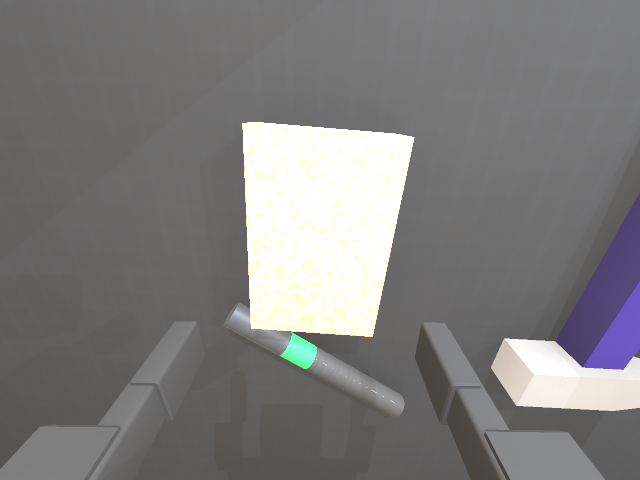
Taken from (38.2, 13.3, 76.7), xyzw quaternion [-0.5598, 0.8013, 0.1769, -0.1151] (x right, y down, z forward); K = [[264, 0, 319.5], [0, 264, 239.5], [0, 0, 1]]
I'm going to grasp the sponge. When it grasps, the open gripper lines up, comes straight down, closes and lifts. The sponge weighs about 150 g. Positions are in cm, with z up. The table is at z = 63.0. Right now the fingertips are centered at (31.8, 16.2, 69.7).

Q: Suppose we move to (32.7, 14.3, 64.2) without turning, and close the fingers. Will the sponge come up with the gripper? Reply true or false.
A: false

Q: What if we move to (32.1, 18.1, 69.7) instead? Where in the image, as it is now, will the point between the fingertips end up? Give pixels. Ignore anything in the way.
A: (255, 347)

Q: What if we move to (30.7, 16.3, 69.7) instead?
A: (316, 362)

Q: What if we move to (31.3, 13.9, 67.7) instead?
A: (366, 298)

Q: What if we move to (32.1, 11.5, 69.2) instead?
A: (433, 287)
